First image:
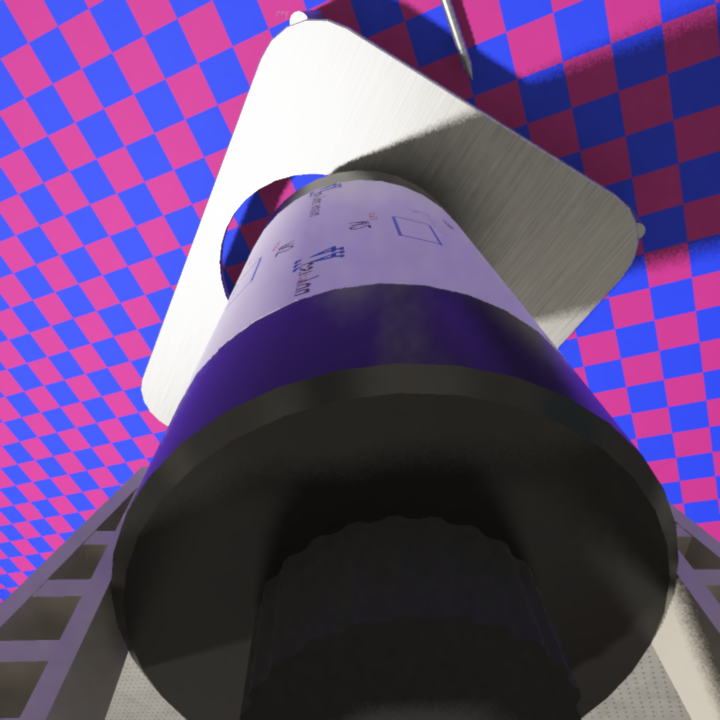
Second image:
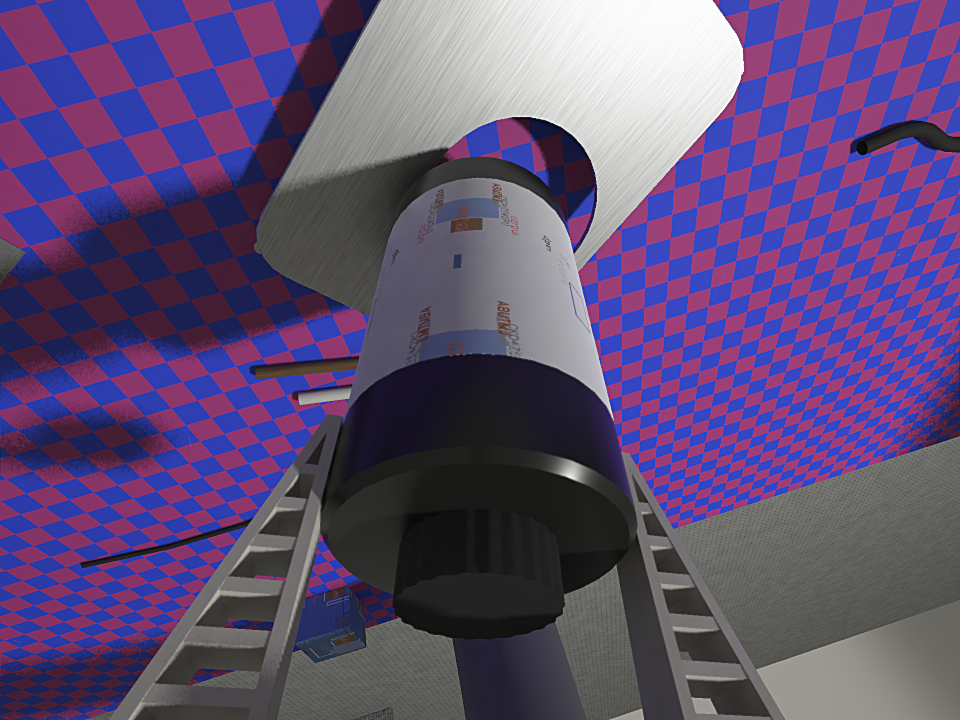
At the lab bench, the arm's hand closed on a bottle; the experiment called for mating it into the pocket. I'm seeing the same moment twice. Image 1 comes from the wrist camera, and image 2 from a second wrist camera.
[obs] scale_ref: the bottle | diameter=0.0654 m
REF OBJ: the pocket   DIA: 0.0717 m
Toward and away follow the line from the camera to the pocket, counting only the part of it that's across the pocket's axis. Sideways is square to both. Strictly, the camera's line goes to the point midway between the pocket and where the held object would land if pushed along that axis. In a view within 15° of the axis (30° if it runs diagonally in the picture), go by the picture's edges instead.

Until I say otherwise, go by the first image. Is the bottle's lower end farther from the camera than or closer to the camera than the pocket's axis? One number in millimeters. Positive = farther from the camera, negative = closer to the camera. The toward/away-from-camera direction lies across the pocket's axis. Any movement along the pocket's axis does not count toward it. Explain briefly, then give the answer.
The first image: leading end at [360, 280], pocket at [322, 283]
The second image: leading end at [479, 240], pocket at [511, 213]
Let g be the gap along the axis, d the offset away from the first image's camera, and s the offset to the right in the first image
s ≈ 10.4 mm
In the first image it looks -6.2 mm out along the axis: 0.48 g + 0.88 d - 0.05 s = -6.2
In the second image it looks 0.9 mm out along the axis: 0.48 g - 0.33 d - 0.81 s = 0.9
Solving: g = 10.9 mm, d = -12.4 mm
Answer: -12.4
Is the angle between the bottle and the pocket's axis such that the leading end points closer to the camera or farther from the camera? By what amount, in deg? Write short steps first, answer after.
Leading end at [360, 280]
50 mm back along its center line: [368, 351]
If it were straight, that would be at [322, 370]
The difference has a component of 33.3 px closer to the camera
At about 3.58 px/mm, that's 33.3 / 3.58 = 9.3 mm
Its rear end leans asin(9.3 / 50) = 11° that way, so its leading end points farther from the camera
Answer: 11 degrees farther
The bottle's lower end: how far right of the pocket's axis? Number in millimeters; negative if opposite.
10.4
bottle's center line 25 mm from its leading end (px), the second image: [479, 277]
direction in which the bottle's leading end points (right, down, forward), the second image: [0.00, -0.69, 0.72]
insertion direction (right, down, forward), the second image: [-0.23, -0.62, 0.75]
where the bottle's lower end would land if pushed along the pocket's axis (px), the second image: [473, 227]
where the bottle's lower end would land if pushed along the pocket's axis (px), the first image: [366, 266]
